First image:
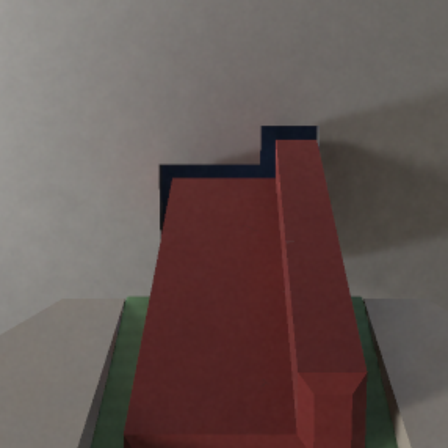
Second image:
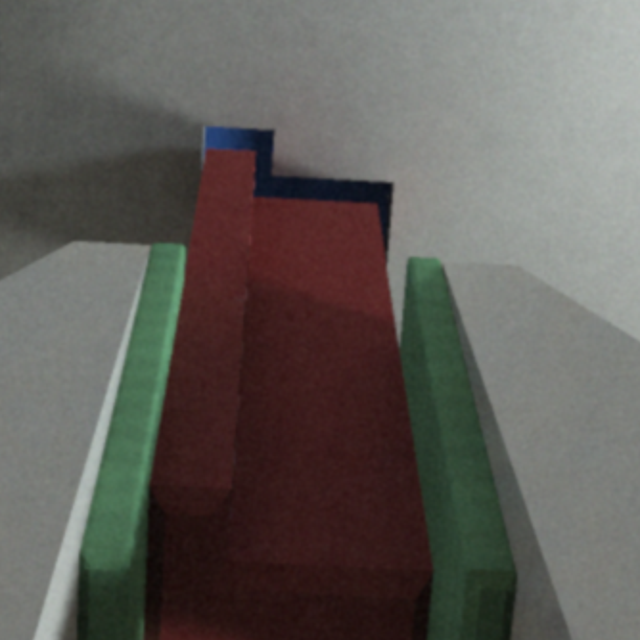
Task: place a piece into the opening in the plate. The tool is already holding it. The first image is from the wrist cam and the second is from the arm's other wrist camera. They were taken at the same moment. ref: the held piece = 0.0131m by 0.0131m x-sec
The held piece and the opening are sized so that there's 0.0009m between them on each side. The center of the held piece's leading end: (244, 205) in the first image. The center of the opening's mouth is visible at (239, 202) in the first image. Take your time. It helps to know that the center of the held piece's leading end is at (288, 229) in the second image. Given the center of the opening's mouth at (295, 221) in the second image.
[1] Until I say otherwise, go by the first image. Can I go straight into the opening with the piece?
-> Yes. It's lined up and straight, so guide it straight in.
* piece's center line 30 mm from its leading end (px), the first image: (244, 362)
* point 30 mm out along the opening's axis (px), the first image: (237, 356)
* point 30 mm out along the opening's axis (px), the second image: (296, 436)
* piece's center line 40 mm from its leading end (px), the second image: (286, 567)
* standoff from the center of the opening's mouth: 1.2 mm
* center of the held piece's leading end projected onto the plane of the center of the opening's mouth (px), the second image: (288, 223)
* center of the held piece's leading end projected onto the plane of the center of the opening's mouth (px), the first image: (244, 200)
